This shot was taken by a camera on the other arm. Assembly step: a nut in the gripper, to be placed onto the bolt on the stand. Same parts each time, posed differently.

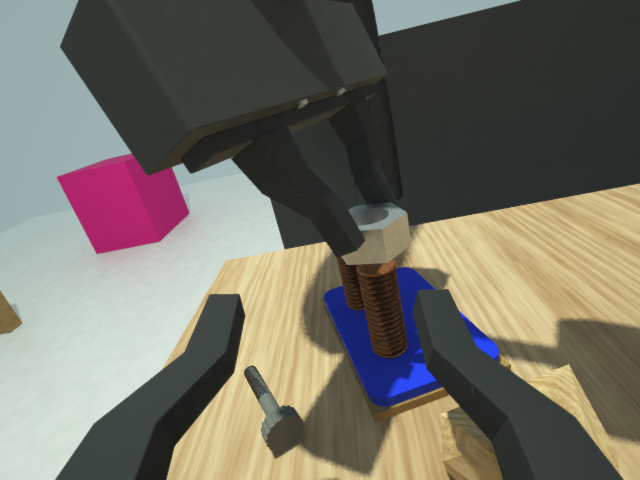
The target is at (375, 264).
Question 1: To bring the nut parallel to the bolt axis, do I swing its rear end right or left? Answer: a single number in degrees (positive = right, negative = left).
0

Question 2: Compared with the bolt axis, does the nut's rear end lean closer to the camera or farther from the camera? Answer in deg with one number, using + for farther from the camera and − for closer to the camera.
0
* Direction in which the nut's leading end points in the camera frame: [0.21, 0.89, 0.39]

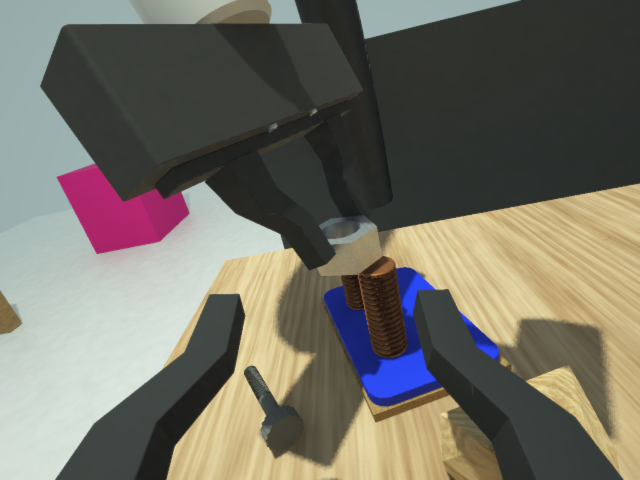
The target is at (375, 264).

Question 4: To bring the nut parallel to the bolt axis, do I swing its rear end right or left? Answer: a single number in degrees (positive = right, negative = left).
1

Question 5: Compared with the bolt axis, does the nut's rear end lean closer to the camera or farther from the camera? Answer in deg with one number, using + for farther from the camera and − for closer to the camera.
0
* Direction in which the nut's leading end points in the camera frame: [0.22, 0.89, 0.40]

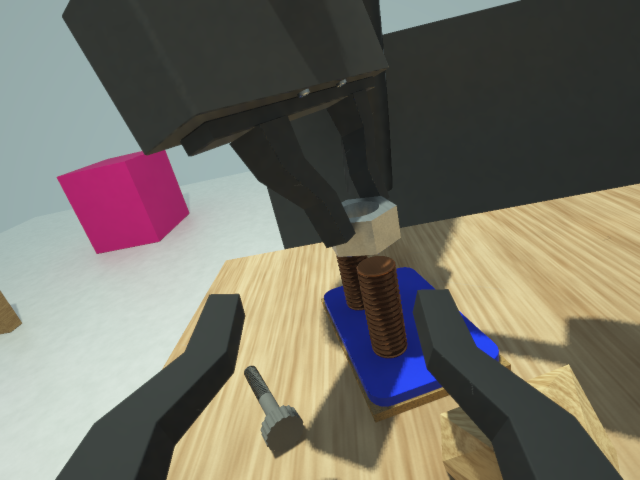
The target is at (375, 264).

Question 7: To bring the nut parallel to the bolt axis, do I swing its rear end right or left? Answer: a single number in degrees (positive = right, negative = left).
0

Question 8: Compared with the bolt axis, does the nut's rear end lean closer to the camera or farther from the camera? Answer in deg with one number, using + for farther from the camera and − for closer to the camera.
0
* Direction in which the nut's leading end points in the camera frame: [0.21, 0.89, 0.39]

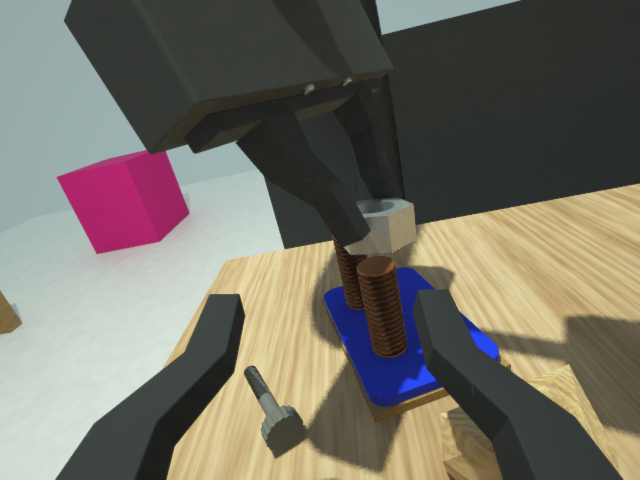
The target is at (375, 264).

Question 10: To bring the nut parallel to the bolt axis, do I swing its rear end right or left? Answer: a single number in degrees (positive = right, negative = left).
-2

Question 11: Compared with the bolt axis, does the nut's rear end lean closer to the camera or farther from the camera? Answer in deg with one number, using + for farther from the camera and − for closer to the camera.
6
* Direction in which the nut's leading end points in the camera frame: [0.16, 0.94, 0.31]

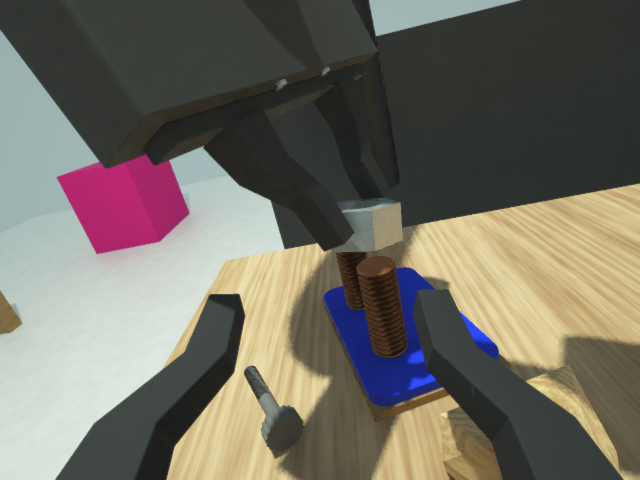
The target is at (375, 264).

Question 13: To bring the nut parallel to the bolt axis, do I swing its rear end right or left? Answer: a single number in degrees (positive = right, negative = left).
-5

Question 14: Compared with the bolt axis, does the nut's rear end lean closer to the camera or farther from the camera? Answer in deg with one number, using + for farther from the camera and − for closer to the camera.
10
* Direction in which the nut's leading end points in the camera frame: [0.12, 0.96, 0.25]

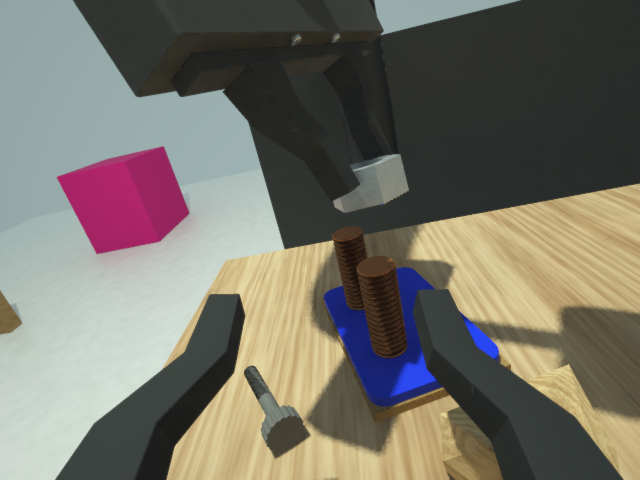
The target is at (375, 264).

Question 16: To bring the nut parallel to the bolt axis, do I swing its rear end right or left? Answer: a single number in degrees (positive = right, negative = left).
5

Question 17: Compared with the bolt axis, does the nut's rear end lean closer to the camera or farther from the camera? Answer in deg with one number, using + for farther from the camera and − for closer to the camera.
7
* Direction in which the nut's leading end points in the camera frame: [0.29, 0.92, 0.26]

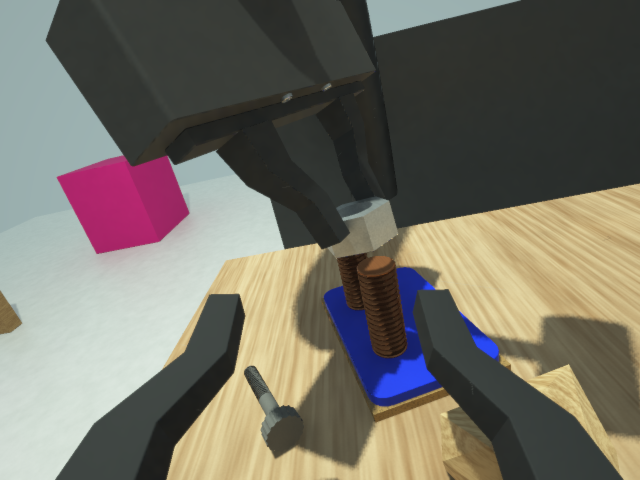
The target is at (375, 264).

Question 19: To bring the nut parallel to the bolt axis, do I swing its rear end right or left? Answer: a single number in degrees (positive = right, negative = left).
6

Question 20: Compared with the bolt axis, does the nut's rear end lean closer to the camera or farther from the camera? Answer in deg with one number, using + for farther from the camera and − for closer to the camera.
6
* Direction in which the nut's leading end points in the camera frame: [0.32, 0.91, 0.28]

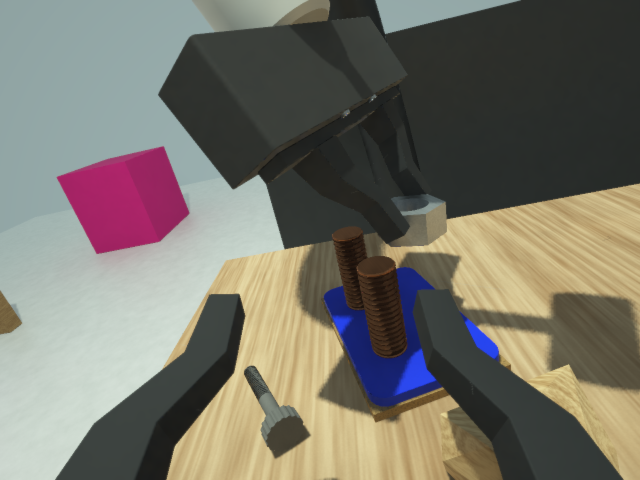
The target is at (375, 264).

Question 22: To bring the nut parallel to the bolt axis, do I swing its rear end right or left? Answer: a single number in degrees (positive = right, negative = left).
-2

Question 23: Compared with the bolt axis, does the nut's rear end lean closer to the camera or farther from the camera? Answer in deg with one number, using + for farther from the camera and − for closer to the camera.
2
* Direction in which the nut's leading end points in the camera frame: [0.18, 0.91, 0.37]
